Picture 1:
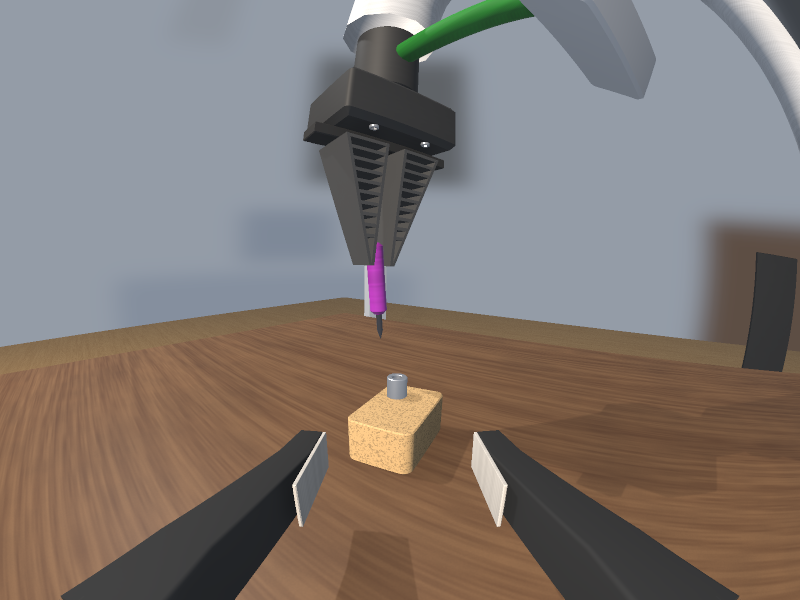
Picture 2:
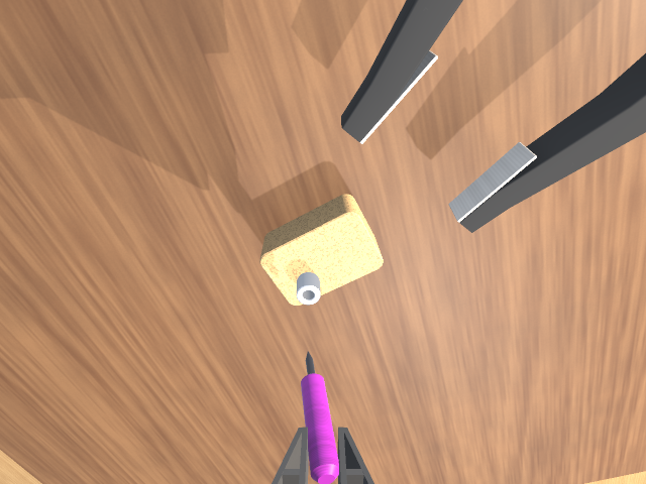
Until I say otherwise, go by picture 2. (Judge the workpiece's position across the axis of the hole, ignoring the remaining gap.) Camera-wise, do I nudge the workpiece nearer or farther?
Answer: nearer

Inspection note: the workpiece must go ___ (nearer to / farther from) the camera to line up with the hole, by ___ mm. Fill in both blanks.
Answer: Nearer to, 17.0 mm

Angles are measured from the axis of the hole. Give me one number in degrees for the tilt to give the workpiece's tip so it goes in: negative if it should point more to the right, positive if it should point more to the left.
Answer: -6°

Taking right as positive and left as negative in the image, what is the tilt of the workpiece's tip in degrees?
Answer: -6°

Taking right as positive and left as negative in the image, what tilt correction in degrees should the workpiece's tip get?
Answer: 6°
